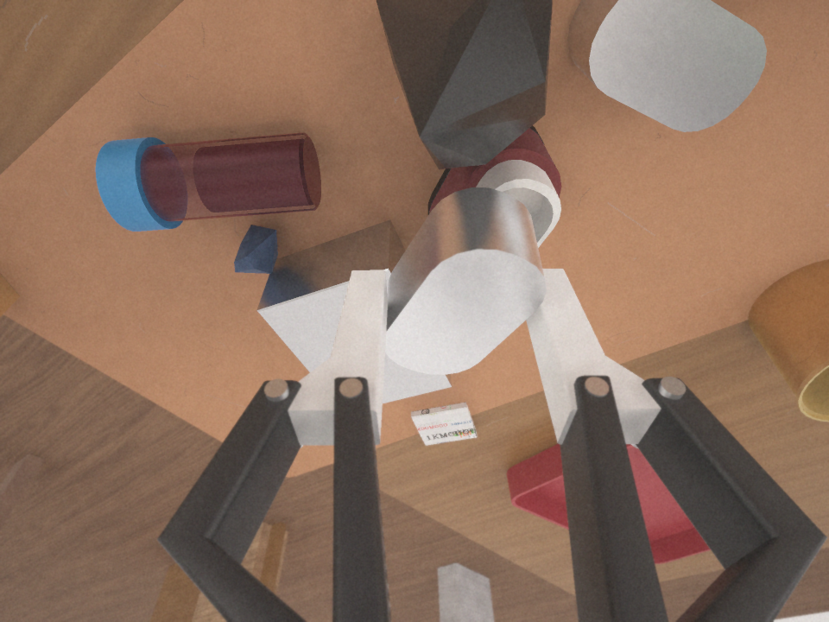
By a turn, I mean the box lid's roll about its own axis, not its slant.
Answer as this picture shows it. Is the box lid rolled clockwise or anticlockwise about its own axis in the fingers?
clockwise
